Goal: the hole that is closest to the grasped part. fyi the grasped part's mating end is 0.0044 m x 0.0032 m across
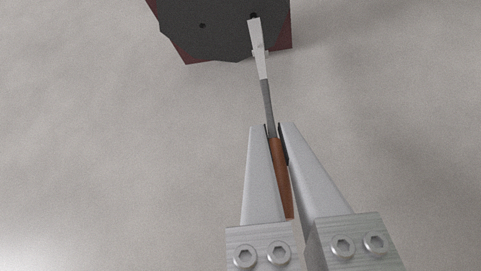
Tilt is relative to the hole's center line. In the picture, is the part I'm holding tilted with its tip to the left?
Yes
